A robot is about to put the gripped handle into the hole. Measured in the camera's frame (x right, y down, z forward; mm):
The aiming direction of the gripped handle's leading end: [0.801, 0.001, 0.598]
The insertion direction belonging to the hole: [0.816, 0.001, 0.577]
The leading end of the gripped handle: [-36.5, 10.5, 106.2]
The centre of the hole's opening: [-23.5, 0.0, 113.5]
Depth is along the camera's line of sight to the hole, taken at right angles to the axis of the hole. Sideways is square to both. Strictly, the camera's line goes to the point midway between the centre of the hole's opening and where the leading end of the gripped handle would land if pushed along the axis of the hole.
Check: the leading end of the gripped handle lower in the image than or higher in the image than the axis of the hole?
Lower
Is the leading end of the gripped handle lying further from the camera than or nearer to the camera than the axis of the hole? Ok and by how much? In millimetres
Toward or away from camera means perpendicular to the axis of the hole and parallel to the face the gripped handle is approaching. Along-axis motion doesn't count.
2.1 mm further
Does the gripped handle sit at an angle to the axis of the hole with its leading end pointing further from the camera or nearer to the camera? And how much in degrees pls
1 deg further
